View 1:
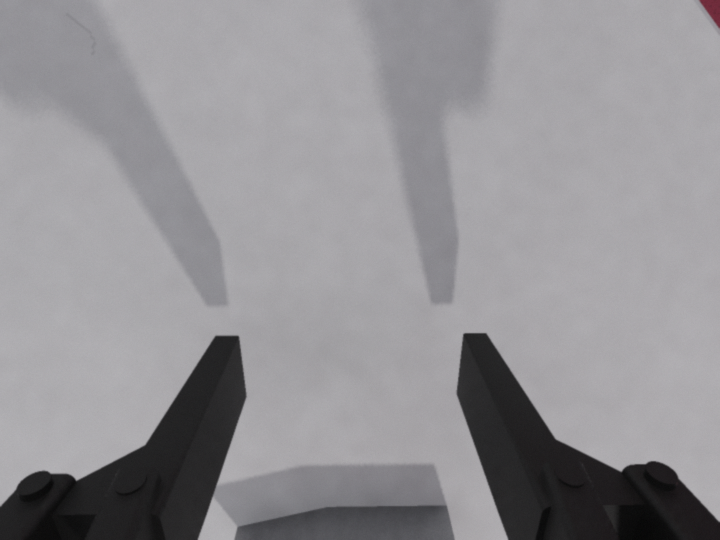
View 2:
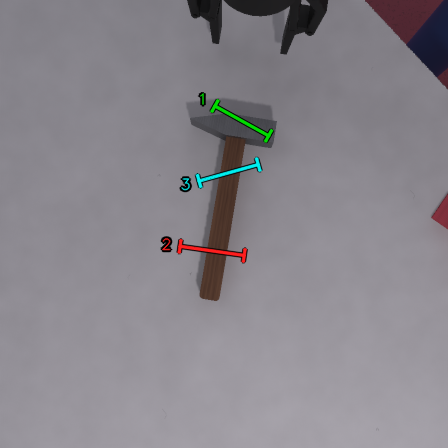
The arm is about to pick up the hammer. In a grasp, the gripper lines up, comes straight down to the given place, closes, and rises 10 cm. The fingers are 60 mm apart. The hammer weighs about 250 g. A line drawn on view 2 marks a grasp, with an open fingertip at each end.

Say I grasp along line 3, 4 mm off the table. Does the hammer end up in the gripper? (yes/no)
yes
